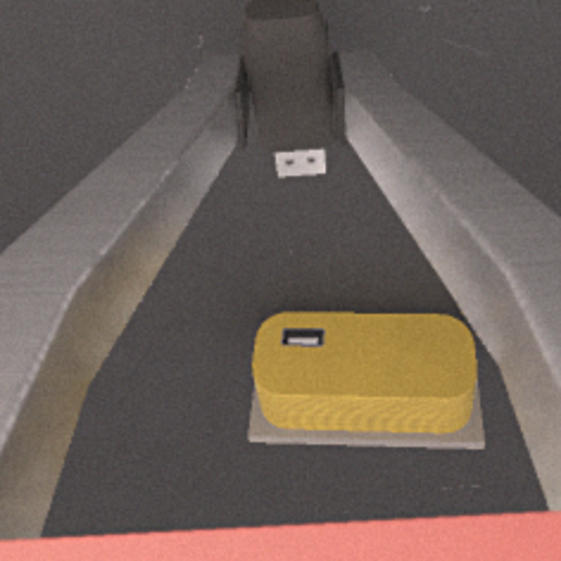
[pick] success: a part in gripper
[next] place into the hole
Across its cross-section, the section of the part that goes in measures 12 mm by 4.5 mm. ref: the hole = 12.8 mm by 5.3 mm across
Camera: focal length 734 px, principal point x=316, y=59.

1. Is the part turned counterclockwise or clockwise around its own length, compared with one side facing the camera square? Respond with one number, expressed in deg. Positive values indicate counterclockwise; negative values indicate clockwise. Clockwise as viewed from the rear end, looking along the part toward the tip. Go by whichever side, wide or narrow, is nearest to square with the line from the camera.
-4
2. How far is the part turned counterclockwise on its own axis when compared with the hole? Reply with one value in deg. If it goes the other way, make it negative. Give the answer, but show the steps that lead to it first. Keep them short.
Across its tip, its midline runs from x=278, y=170 to x=326, y=166
Matched to the hole, that would run from x=278, y=168 to x=326, y=168
So it's rolled about 5° counterclockwise
=> +5
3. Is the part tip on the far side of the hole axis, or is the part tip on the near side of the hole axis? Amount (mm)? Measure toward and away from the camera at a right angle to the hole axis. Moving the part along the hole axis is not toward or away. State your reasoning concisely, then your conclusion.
Tip at x=302, y=168, hole at x=303, y=337
Gap along the axis ≈ 82.6 mm
Pushed straight in, it lands at x=322, y=347
Its miss has a component of 13.4 px to the near side
Scale that way ≈ 2.84 px/mm
Offset = 13.4 / 2.84 = 4.7 mm
=> near side, 4.7 mm
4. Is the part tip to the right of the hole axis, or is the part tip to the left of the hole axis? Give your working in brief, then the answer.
Tip at x=302, y=168, hole at x=303, y=337
Gap along the axis ≈ 82.6 mm
Pushed straight in, it lands at x=322, y=347
Its miss has a component of 17.5 px right
Scale that way ≈ 3.11 px/mm
Offset = 17.5 / 3.11 = 5.6 mm
=> right
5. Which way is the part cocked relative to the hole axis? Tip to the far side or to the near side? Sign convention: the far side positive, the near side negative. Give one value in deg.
+6
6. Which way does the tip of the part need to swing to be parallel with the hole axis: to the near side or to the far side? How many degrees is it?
near side, 6°
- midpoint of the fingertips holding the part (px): x=290, y=78
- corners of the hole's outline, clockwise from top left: x=284, y=329, x=323, y=330, x=322, y=344, x=282, y=344
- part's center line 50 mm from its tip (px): x=281, y=16
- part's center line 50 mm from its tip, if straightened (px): x=283, y=2
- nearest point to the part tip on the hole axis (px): x=278, y=158
